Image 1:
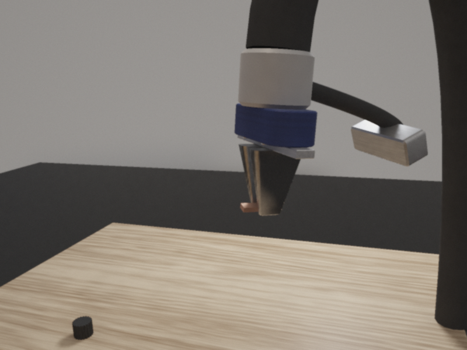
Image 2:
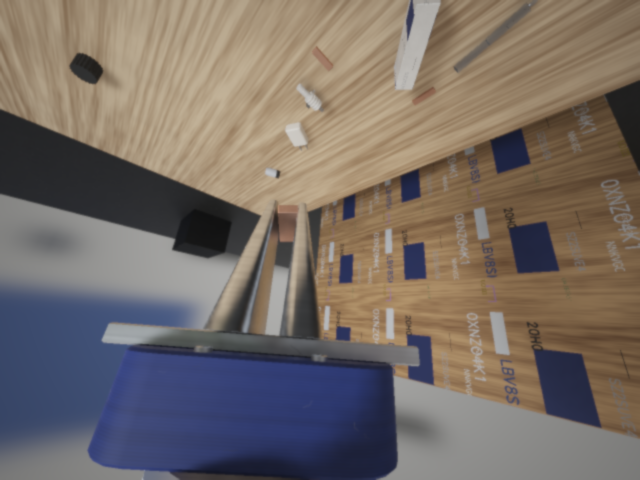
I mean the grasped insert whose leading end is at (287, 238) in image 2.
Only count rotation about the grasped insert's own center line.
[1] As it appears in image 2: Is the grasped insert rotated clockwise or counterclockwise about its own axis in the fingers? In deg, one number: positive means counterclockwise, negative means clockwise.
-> 9
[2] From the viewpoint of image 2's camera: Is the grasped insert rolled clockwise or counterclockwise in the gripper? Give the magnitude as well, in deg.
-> 9° counterclockwise
